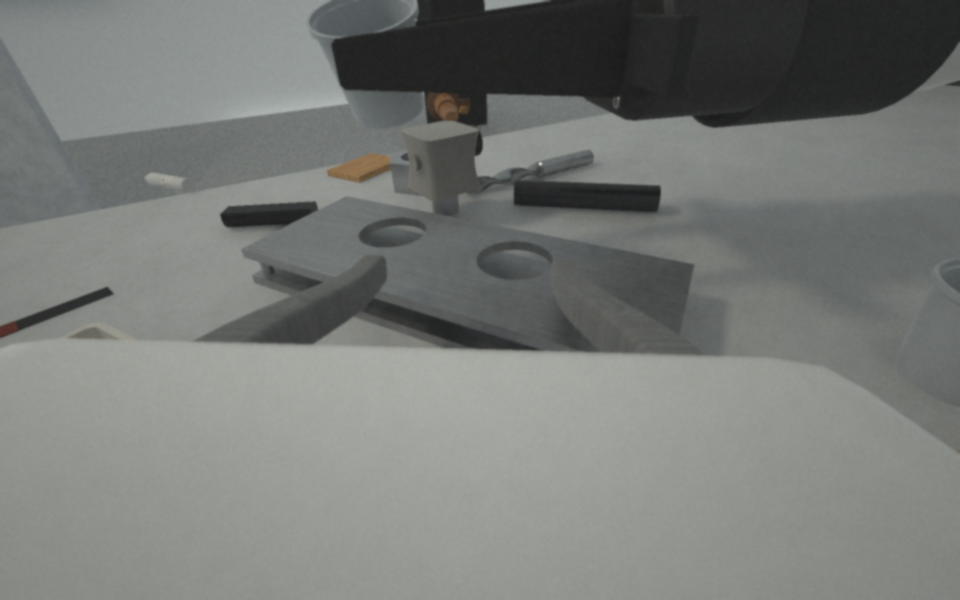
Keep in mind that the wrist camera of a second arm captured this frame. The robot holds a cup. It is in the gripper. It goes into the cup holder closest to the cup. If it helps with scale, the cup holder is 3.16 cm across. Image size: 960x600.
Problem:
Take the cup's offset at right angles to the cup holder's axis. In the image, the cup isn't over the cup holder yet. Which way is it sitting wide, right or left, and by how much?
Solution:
Right, 6.8 mm

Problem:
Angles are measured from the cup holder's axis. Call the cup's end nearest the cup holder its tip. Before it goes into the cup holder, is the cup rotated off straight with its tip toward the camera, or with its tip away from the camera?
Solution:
It's rotated with its tip away from the camera.

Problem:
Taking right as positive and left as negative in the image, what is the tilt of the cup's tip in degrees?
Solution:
7°

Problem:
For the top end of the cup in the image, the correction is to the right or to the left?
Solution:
right

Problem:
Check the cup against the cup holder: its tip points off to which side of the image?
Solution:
Right
